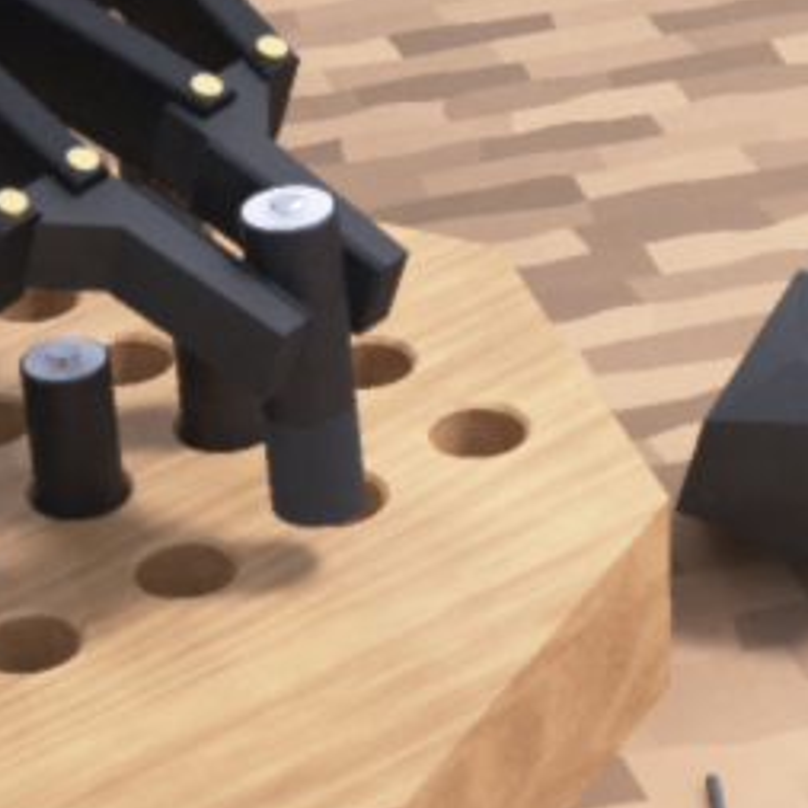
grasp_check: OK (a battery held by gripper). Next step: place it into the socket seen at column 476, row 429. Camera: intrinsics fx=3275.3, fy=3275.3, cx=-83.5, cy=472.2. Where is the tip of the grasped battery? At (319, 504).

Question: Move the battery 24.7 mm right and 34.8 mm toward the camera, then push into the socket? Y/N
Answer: No. That move goes the wrong way. Shift the battery 24.7 mm right and 34.8 mm away from the camera. Then guide it straight in.
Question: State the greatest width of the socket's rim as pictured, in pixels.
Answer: 98 px
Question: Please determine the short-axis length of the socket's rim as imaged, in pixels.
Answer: 52 px
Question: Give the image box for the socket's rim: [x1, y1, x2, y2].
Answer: [427, 403, 525, 455]
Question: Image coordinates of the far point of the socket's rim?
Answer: (474, 403)
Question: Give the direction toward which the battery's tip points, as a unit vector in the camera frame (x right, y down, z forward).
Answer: [0.15, 0.85, 0.51]
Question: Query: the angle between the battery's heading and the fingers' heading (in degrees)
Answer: 67°
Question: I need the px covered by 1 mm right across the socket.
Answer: 6.4
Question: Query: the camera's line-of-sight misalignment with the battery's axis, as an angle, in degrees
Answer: 58°
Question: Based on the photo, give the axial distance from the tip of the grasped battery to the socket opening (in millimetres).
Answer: 10.4 mm
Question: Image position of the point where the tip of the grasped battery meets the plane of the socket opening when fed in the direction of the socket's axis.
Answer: (323, 561)
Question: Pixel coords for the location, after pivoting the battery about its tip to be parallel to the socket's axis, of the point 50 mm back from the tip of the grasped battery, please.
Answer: (297, 210)
